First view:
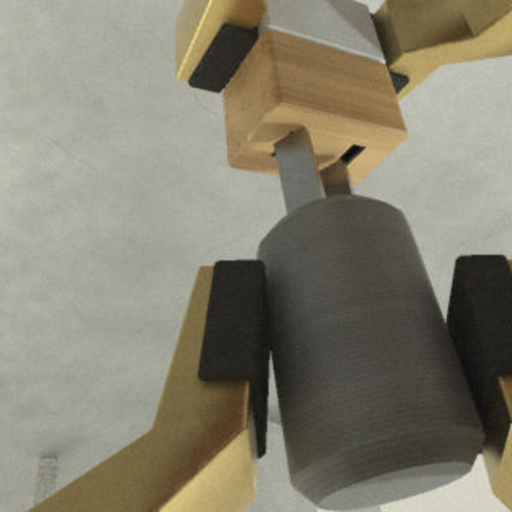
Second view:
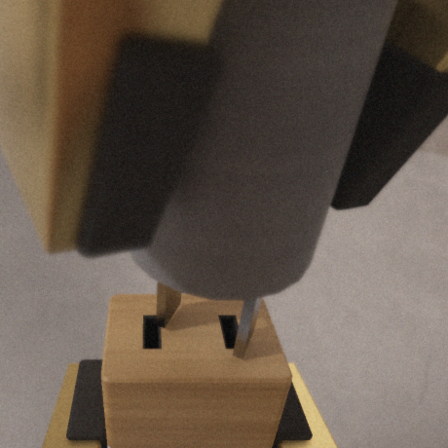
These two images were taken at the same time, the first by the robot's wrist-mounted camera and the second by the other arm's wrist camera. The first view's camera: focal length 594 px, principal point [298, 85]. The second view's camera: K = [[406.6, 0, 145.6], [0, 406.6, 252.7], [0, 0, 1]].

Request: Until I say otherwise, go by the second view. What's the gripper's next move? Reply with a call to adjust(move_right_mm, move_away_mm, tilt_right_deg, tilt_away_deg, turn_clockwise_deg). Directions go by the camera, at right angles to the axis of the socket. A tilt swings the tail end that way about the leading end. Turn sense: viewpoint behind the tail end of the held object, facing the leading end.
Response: adjust(-2.1, -0.1, -1, 5, -28)
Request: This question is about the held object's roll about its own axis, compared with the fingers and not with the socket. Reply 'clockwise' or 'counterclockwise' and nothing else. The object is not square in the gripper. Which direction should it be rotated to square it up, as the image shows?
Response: clockwise
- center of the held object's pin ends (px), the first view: [310, 151]
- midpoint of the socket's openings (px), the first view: [318, 151]
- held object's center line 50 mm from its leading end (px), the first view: [394, 482]
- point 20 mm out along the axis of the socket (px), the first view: [339, 257]
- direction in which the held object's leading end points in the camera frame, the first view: [-0.18, -0.70, 0.69]
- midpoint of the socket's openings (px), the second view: [191, 331]
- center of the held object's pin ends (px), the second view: [204, 329]
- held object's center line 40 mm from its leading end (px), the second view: [240, 57]
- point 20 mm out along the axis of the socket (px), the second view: [200, 221]
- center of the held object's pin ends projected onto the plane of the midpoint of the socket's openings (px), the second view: [204, 332]
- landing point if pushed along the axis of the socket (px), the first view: [309, 148]
